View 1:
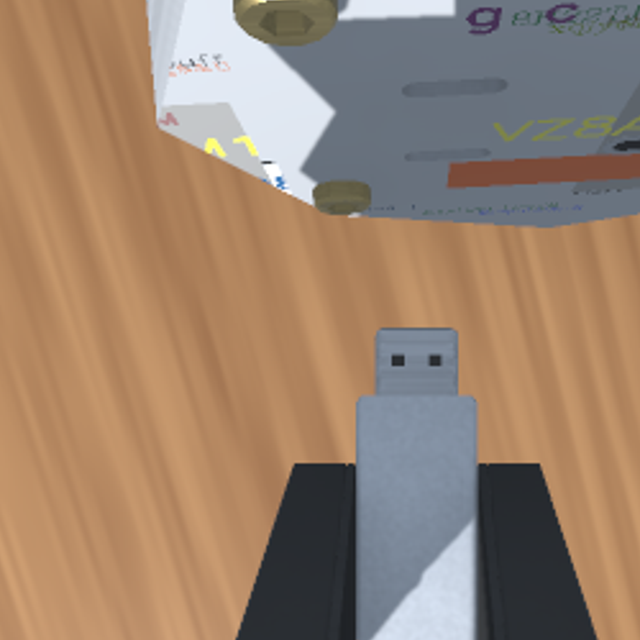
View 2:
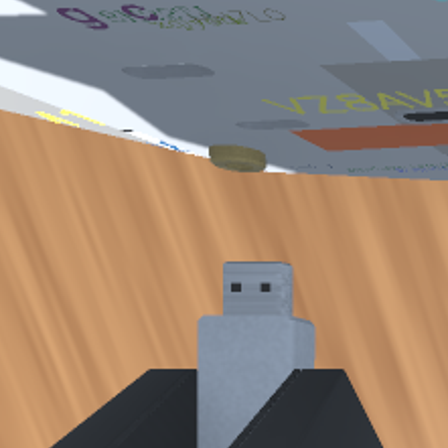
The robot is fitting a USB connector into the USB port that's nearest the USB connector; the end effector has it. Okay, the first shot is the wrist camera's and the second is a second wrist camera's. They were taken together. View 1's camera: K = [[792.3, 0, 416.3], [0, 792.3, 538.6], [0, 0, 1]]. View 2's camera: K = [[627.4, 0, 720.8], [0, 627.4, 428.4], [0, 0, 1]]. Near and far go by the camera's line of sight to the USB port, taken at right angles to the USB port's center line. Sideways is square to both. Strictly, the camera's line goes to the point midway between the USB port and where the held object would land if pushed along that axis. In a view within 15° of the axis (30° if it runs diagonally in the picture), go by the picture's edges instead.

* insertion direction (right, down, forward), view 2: [-0.05, -0.99, -0.12]
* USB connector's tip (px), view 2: (258,263)
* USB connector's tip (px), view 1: (416,330)
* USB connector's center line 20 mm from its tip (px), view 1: (416,528)
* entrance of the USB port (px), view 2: (273,124)

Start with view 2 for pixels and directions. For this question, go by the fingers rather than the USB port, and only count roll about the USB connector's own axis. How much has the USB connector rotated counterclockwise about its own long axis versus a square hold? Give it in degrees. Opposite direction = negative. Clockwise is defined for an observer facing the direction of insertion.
0
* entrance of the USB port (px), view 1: (447,155)

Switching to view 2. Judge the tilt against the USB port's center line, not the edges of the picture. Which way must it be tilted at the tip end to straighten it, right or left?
left

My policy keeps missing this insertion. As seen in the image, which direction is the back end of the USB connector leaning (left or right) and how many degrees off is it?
Left, 7 degrees
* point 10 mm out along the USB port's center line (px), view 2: (284,207)
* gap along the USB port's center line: 16.8 mm
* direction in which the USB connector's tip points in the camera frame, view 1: [0.00, -1.00, 0.01]
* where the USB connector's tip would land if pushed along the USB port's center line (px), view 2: (239,125)
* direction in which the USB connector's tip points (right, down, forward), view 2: [0.00, -1.00, 0.01]
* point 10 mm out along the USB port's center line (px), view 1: (452,259)

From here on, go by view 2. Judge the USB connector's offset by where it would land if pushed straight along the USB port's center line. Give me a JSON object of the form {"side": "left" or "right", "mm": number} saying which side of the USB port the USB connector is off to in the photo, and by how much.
{"side": "left", "mm": 3.5}

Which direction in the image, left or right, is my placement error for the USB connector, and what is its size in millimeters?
Left, 3.5 mm

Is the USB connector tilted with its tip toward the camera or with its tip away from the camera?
It's tilted 4° with its tip away from the camera.
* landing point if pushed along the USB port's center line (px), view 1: (407,155)

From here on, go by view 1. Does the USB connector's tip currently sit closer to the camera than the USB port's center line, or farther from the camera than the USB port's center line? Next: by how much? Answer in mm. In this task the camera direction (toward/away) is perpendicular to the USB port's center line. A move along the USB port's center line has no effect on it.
0.6 mm closer
